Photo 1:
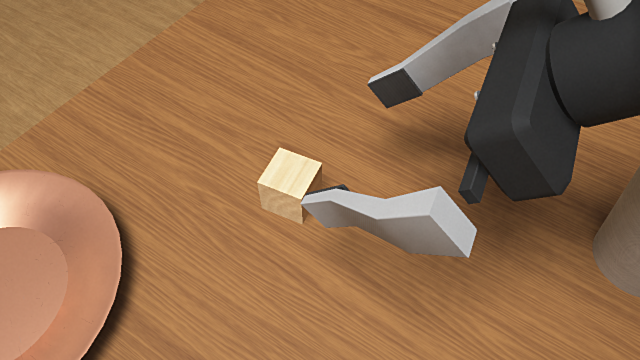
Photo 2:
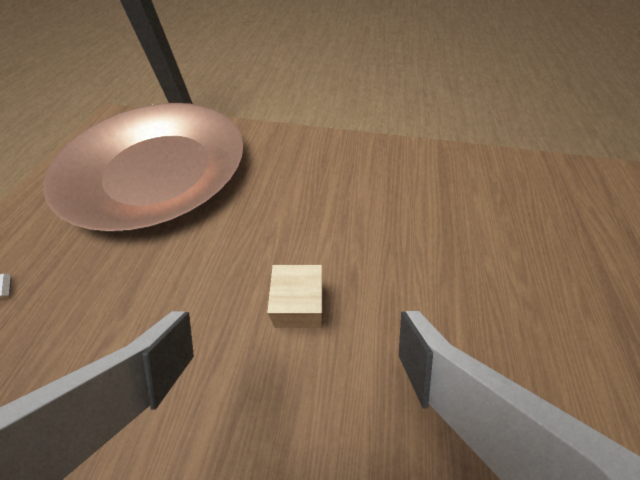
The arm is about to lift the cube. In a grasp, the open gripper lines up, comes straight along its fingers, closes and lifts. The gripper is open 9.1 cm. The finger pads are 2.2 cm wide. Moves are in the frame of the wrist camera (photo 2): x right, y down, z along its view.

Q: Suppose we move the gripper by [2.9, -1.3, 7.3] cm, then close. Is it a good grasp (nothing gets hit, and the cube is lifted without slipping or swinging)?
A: No
